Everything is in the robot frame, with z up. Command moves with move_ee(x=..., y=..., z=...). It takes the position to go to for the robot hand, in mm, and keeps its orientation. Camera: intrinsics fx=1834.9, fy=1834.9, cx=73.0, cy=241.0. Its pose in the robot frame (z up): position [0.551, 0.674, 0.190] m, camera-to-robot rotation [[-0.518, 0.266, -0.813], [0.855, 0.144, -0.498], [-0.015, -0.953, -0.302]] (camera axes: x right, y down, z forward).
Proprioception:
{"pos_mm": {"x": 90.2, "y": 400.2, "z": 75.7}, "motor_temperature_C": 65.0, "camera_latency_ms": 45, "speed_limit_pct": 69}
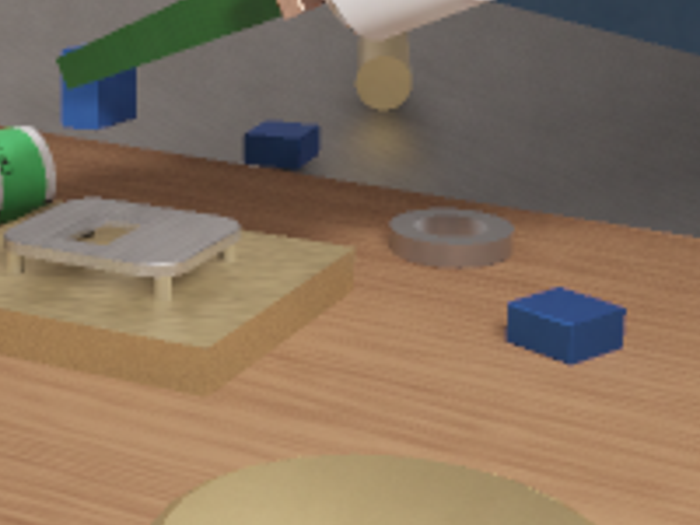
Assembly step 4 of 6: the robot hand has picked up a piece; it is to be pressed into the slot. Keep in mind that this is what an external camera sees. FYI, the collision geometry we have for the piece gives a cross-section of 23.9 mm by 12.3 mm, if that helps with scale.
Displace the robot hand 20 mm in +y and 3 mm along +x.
move_ee(x=93.2, y=420.2, z=75.7)
